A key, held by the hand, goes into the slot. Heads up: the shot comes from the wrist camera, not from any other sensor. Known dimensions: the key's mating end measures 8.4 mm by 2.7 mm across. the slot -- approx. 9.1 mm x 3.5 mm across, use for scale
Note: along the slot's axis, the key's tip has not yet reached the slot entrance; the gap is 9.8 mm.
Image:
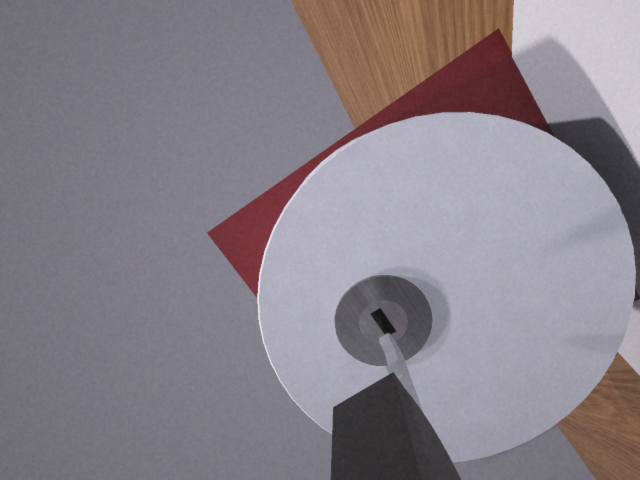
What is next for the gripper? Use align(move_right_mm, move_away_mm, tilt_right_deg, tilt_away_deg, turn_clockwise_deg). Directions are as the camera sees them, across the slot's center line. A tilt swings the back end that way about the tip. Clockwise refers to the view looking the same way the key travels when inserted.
align(0.2, 0.0, 0, 0, 0)
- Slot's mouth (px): (383, 322)
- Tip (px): (388, 339)
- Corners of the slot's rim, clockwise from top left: (370, 313), (380, 307), (396, 331), (386, 337)
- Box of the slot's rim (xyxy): [370, 307, 396, 337]
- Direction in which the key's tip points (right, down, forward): [0.02, -0.22, 0.97]
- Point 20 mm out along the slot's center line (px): (395, 360)
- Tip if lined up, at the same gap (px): (388, 339)
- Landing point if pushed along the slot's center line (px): (382, 322)
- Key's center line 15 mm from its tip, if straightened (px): (398, 372)
